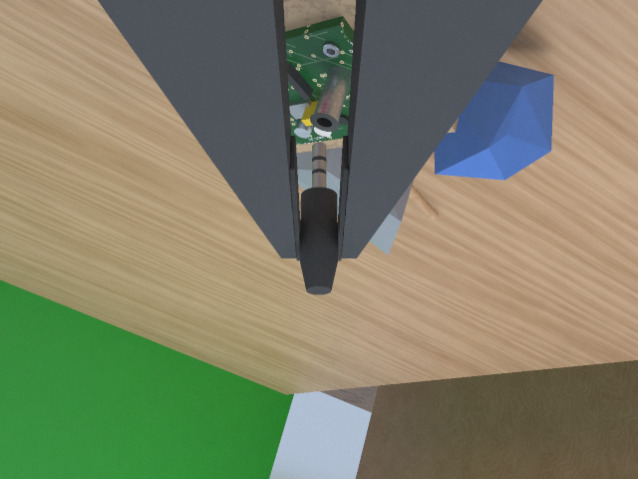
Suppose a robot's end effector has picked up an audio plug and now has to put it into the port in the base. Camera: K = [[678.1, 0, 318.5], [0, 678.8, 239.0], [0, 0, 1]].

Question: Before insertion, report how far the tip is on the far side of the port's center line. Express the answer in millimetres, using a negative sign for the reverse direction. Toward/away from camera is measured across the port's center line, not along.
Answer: 3
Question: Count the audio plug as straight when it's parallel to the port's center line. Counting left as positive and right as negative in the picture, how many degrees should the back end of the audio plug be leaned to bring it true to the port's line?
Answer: 15°
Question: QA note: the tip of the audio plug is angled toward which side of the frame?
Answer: Left
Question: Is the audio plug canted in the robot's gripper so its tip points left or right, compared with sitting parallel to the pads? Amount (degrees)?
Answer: 0°
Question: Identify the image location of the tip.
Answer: (319, 144)
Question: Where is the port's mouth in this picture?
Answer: (324, 122)
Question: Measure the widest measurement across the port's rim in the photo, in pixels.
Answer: 16
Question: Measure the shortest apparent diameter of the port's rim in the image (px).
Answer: 9
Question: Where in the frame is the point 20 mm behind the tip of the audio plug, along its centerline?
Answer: (319, 218)
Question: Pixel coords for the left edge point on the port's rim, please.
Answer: (316, 119)
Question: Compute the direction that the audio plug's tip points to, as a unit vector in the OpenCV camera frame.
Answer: [0.00, -0.91, 0.41]
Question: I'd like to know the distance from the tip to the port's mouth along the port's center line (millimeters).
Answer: 5
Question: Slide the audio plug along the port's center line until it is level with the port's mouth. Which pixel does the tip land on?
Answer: (324, 129)
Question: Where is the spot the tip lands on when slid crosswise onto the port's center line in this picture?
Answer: (319, 137)
